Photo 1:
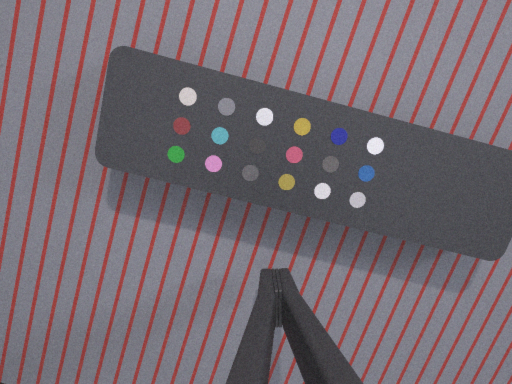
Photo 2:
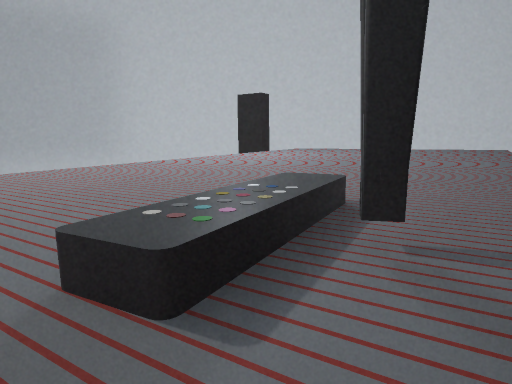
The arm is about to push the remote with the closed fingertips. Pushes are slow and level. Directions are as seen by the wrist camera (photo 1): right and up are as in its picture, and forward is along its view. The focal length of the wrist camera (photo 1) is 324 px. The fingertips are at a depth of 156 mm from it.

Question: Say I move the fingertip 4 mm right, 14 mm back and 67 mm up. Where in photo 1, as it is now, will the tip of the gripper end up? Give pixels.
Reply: [285, 141]

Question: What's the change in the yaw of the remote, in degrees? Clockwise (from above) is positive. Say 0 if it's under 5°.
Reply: 22
